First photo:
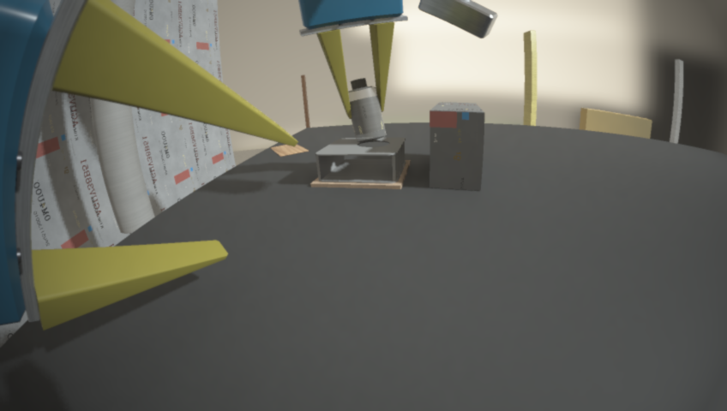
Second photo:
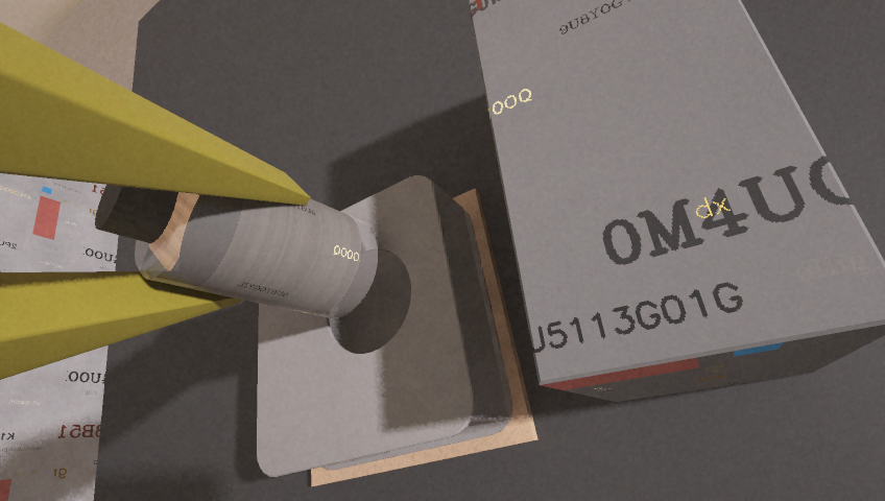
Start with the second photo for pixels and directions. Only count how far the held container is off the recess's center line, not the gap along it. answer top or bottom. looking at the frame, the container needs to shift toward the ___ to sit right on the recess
bottom

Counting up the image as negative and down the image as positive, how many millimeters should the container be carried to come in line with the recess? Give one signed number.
+7.7 mm

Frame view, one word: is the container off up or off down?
up

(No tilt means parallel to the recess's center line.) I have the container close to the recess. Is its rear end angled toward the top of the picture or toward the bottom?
Bottom

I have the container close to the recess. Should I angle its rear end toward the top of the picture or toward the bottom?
Top

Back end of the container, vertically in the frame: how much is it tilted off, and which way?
4°, down

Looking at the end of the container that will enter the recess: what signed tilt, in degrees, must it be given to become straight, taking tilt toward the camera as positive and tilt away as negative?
-10°

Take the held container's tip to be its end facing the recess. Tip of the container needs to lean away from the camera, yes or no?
Yes

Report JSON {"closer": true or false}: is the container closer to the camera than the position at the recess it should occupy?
{"closer": false}
